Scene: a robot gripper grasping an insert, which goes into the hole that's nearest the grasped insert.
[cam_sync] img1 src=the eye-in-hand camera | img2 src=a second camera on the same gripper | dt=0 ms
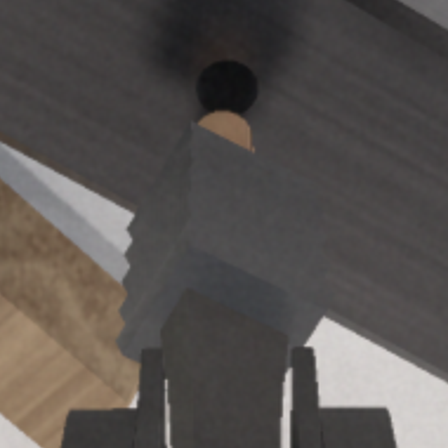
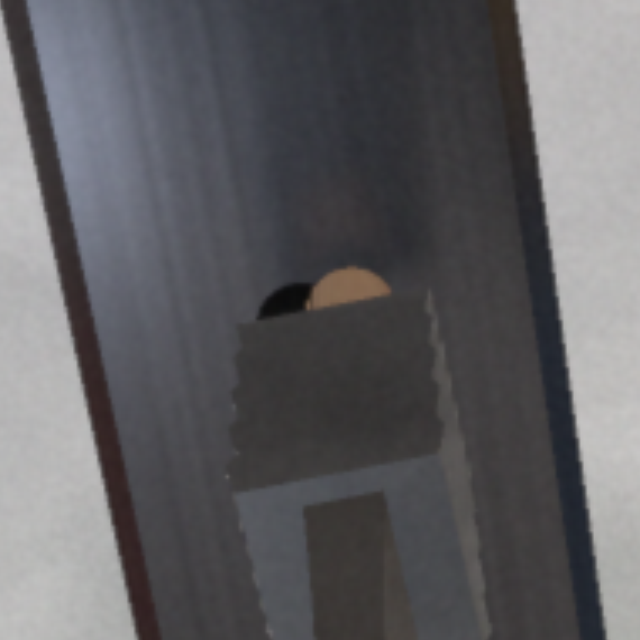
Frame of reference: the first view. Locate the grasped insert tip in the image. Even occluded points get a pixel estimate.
x=222, y=135

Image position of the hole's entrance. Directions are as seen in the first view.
x=227, y=88

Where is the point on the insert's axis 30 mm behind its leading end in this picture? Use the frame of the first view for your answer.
x=224, y=358

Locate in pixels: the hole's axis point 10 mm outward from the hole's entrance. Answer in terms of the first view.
x=226, y=151

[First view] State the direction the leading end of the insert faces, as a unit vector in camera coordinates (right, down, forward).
[-0.01, -0.37, 0.93]

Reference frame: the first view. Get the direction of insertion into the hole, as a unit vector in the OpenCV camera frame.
[0.00, -0.40, 0.92]

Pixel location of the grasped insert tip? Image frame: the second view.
x=351, y=303

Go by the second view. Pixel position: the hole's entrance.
x=300, y=323

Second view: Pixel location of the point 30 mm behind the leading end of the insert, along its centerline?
x=361, y=605

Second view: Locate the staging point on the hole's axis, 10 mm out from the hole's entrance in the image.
x=306, y=406

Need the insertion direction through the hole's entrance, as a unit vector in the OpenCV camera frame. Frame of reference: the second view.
[-0.04, -0.34, 0.94]

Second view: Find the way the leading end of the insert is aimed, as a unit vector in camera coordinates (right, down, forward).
[-0.01, -0.36, 0.93]

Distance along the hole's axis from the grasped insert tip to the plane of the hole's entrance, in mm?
1.6 mm

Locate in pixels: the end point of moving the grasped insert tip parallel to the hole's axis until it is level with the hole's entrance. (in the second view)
x=350, y=291

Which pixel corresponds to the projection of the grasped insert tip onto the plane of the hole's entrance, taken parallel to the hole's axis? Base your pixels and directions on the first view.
x=222, y=125

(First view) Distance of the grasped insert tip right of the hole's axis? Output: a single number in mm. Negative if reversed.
-0.3

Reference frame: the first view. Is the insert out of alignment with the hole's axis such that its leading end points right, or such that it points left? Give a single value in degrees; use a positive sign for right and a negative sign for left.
0

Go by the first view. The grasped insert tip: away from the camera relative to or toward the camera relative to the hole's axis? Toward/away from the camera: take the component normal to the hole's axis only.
away

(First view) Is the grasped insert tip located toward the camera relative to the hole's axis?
no

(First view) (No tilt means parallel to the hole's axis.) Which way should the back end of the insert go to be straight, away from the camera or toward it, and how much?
Away from the camera, 2 degrees.

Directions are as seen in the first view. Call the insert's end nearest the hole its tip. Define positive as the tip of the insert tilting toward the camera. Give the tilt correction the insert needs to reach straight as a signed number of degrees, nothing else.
2

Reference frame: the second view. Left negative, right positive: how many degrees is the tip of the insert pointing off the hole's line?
2°

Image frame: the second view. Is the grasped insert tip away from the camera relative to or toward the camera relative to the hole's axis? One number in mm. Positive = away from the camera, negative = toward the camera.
-1.5

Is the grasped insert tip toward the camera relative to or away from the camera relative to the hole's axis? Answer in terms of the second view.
toward
